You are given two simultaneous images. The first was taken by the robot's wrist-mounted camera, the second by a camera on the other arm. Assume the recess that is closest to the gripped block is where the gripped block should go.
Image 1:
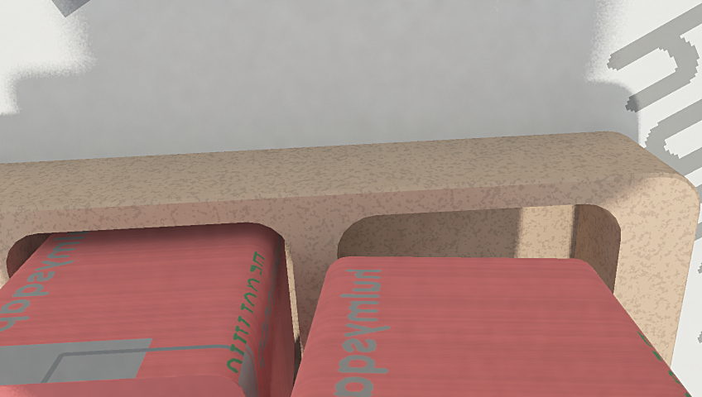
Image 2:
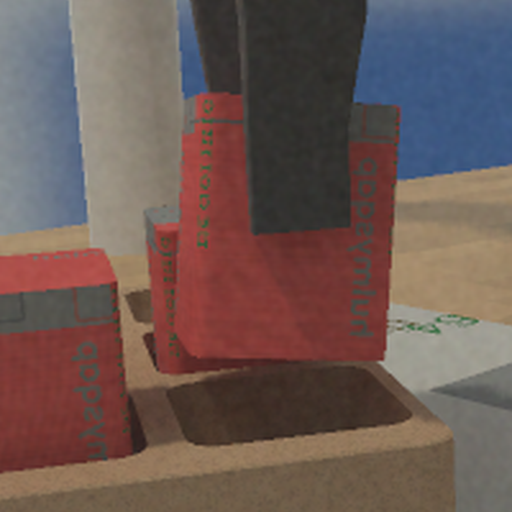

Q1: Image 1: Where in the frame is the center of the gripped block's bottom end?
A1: (456, 376)
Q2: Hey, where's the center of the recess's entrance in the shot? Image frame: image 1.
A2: (475, 331)
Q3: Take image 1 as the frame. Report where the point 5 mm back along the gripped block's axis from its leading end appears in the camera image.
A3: (458, 391)
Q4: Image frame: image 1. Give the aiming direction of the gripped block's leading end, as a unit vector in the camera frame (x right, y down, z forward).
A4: [0.08, -0.28, 0.96]
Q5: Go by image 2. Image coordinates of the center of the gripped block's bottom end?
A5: (275, 345)
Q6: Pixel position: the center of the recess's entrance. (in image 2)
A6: (283, 402)
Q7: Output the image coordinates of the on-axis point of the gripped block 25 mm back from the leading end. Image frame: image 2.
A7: (279, 249)
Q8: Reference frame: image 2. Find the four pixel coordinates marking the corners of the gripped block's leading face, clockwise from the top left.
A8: (172, 329), (345, 334), (389, 361), (191, 357)
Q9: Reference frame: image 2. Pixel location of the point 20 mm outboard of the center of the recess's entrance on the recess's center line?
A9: (279, 327)
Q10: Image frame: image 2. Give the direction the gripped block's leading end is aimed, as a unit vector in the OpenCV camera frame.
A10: [-0.06, 0.99, 0.12]
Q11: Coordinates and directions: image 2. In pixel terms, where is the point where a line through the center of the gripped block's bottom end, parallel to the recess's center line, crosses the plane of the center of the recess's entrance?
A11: (278, 395)
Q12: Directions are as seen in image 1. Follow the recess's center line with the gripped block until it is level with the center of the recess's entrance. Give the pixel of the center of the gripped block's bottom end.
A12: (444, 333)
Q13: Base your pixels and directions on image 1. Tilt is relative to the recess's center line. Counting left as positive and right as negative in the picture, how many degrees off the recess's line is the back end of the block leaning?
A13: 3°
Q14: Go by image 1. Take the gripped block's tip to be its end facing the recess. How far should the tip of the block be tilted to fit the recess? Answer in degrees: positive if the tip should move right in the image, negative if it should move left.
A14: -3°
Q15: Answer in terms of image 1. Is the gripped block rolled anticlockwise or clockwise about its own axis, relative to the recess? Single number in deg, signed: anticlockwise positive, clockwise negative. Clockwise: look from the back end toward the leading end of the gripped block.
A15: -1
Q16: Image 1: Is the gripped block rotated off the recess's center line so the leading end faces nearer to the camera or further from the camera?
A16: further
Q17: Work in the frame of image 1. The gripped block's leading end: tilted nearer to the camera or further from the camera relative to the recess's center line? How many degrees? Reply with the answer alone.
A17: further, 9°
